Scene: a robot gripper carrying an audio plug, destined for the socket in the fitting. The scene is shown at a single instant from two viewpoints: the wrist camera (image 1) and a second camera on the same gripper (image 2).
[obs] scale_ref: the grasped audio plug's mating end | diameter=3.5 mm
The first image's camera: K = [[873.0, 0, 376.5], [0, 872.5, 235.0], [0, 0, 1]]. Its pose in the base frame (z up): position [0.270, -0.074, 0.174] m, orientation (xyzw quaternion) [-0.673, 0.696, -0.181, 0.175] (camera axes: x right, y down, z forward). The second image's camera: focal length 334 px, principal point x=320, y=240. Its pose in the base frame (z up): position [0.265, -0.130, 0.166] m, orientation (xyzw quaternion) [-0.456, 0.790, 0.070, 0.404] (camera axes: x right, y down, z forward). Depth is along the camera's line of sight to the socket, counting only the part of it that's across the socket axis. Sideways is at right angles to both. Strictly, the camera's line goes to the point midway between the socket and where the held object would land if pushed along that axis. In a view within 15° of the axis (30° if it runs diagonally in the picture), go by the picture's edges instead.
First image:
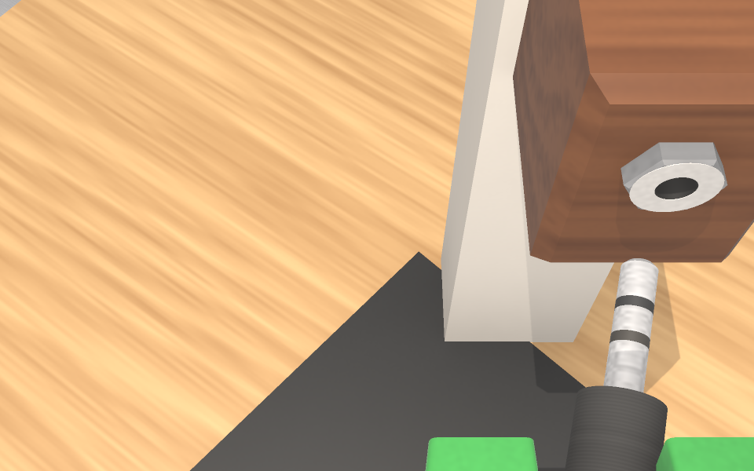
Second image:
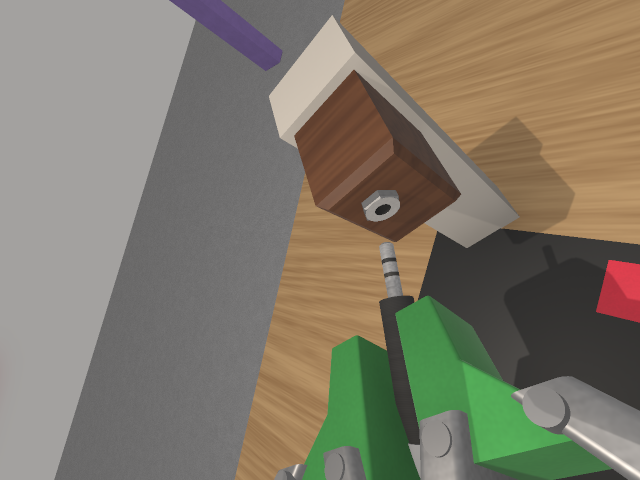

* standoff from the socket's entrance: 7 mm
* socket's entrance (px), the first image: x=676, y=188
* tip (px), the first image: x=640, y=264
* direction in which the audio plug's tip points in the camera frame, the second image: [-0.09, -0.92, 0.38]
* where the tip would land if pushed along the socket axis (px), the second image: x=376, y=221
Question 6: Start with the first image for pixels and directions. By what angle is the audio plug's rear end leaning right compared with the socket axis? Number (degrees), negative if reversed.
-14
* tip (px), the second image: x=385, y=243
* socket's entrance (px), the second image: x=382, y=209
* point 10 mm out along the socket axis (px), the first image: x=694, y=280
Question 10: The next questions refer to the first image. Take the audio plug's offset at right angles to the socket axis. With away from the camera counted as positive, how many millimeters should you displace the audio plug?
-1 mm
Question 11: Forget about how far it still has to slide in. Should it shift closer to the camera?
Yes
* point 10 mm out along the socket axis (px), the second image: x=397, y=241
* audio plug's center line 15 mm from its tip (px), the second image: x=396, y=304
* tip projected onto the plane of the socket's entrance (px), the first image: x=629, y=200
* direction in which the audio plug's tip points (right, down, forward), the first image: [0.25, -0.87, 0.43]
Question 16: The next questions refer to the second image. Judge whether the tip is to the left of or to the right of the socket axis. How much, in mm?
left, 3 mm
